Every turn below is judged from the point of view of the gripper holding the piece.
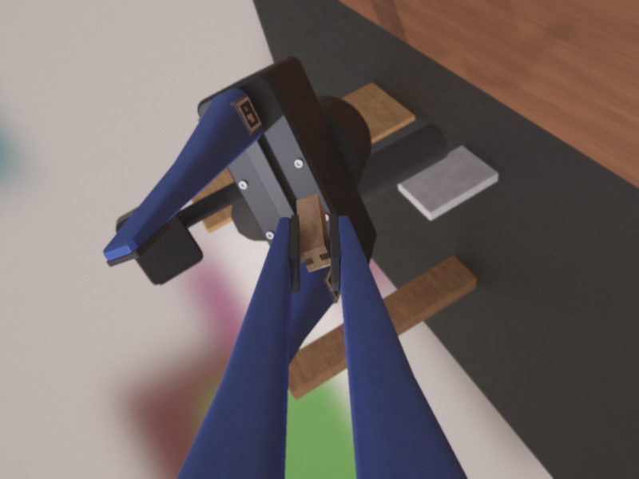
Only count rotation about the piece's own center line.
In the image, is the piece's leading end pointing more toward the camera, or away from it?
Away
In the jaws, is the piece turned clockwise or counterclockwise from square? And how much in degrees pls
Counterclockwise, 19°
